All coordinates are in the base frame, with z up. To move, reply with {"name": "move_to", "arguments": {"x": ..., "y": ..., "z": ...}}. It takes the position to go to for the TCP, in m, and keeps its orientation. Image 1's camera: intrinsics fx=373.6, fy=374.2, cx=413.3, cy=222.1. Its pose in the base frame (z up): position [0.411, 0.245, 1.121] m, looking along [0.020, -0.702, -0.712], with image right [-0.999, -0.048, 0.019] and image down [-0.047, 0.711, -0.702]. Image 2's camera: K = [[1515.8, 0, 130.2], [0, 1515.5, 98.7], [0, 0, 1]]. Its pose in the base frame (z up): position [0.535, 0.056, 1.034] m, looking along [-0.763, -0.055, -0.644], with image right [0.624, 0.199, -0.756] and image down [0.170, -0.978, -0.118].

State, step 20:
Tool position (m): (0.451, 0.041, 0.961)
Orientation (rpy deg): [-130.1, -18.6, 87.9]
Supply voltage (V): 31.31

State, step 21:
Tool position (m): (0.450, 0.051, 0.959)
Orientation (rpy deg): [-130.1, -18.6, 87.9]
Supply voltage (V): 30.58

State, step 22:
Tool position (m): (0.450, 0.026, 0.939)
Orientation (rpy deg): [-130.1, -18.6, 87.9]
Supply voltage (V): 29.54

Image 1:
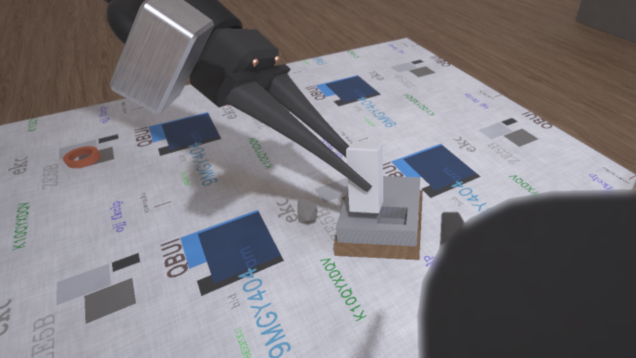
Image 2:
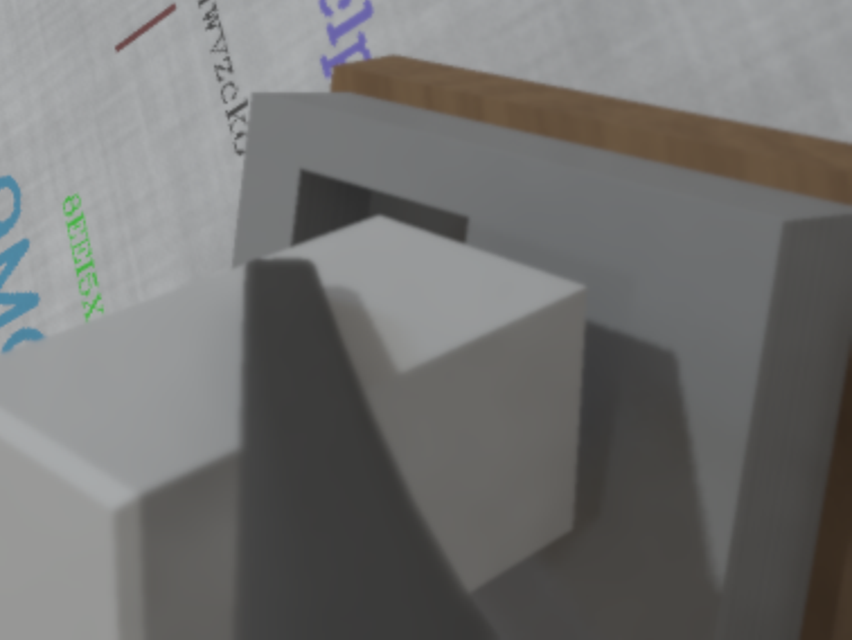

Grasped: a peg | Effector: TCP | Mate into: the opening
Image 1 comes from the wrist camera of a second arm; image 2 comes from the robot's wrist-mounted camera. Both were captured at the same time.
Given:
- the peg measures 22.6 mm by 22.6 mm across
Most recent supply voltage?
29.54 V
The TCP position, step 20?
(0.451, 0.041, 0.961)
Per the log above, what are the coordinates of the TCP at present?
(0.450, 0.026, 0.939)
